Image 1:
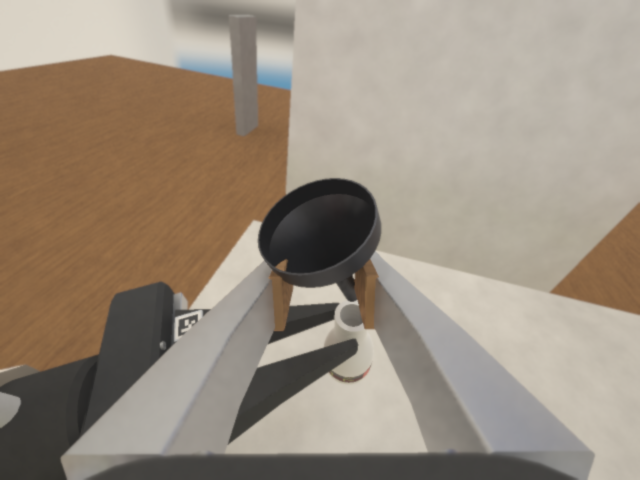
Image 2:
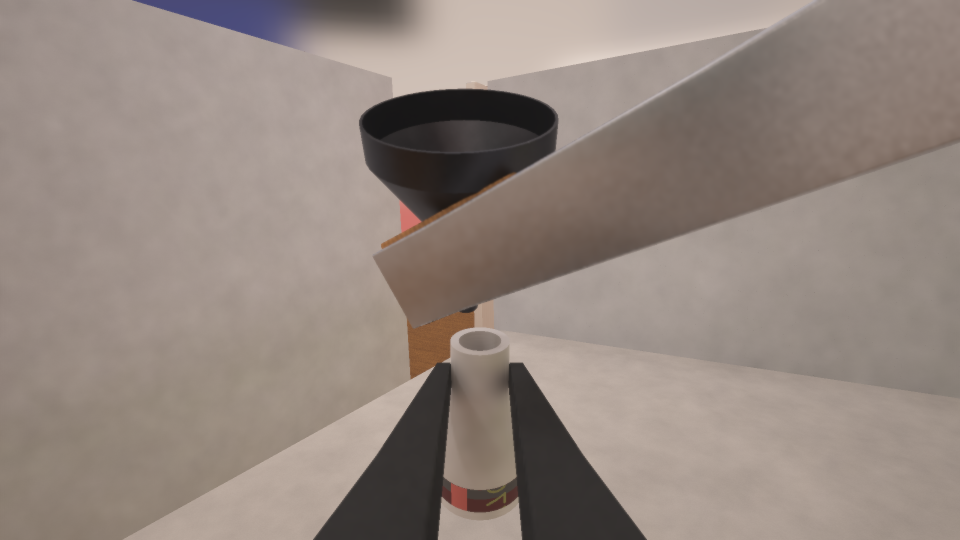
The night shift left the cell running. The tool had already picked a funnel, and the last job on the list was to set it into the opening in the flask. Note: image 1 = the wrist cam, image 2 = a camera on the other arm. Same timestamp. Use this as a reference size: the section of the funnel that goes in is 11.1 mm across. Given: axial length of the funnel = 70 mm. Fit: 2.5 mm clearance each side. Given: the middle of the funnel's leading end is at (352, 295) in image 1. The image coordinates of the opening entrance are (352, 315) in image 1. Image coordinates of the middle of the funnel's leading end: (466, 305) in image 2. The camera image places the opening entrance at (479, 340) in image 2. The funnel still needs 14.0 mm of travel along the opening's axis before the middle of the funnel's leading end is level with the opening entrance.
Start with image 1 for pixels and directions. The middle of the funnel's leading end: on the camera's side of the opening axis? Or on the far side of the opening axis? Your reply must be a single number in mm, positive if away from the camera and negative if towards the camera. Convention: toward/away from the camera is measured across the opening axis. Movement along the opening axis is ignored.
5.1
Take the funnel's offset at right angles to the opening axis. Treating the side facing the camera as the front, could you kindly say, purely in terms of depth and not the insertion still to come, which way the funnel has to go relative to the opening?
Toward the front
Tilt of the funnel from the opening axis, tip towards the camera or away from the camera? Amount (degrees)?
Away, 9 degrees
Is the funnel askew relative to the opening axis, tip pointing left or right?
Right
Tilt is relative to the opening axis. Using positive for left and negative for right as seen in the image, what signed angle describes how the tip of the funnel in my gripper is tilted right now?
-16°
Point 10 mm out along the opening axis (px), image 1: (353, 306)
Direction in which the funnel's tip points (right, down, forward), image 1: [0.32, 0.61, 0.73]
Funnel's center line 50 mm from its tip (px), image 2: (461, 180)
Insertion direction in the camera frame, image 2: [0.00, 0.95, 0.32]
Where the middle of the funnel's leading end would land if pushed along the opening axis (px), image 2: (466, 339)
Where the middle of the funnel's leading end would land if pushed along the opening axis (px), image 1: (351, 307)
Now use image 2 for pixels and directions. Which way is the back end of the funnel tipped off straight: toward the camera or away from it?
The back end is tipped toward the camera.
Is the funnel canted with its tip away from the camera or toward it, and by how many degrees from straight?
Tip away from the camera, 18°
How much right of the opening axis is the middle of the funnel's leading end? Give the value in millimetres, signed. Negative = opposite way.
-5.1
